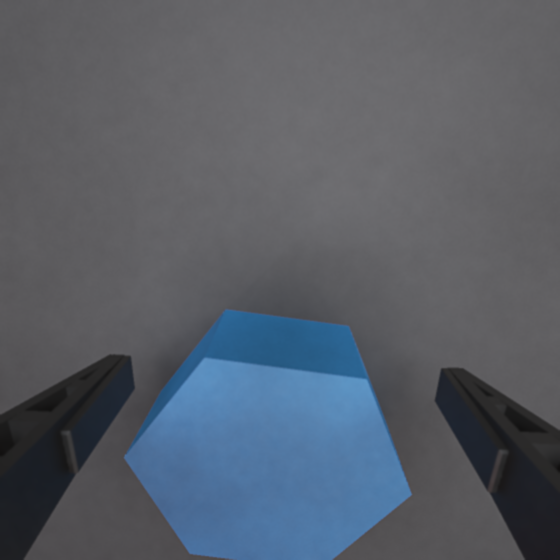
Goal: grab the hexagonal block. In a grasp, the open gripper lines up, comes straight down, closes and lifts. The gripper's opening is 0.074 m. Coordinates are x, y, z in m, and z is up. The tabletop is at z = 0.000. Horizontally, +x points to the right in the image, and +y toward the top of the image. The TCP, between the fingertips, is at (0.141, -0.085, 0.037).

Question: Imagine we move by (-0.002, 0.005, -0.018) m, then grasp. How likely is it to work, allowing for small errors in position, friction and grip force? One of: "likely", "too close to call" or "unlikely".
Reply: unlikely

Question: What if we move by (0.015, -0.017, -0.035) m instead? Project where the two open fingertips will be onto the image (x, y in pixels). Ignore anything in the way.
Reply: (224, 357) and (436, 366)

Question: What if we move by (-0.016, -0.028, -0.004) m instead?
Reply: (97, 447) and (359, 459)
